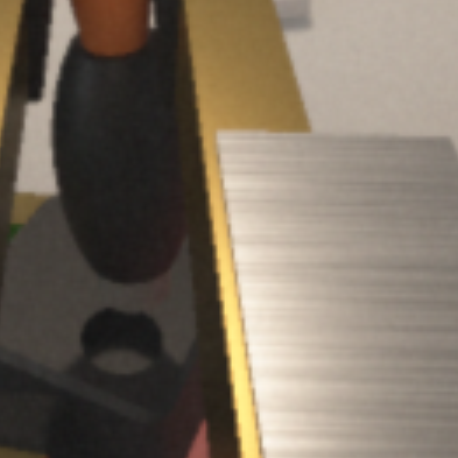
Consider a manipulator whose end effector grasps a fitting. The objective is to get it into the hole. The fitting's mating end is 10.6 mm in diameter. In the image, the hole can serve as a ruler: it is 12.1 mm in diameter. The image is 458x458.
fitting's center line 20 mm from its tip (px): (124, 156)
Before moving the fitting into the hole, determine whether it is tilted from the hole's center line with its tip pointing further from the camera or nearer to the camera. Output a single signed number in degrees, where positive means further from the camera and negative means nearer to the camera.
-4
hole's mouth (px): (121, 338)
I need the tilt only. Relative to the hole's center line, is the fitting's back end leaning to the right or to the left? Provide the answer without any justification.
left
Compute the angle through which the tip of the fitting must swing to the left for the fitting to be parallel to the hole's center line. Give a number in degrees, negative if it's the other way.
+6
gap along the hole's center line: 8.8 mm
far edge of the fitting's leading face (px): (135, 263)
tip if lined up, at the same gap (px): (123, 285)
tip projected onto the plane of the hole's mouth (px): (133, 340)
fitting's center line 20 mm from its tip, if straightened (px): (138, 162)
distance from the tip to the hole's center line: 1.7 mm
